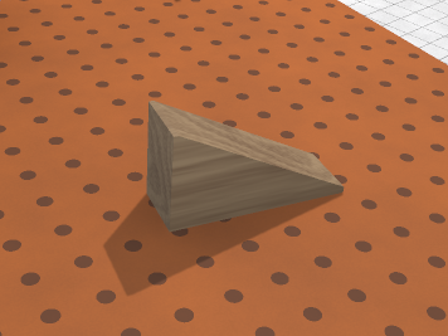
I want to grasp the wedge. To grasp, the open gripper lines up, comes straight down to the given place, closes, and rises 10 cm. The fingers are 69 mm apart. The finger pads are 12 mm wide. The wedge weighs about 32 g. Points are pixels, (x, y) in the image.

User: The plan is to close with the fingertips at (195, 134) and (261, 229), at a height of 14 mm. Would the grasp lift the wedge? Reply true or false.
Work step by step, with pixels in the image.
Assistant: Way in: clear.
The fingers overlap it by 21 mm from their tips.
Width at the pads: 26 mm
Once gripped, the pads press on it head-on.
Weight: about 32 g
Center of mass: (224, 168), 1 mm horizontally from the middle of where it's gripped
The pads can hold that.
Answer: true
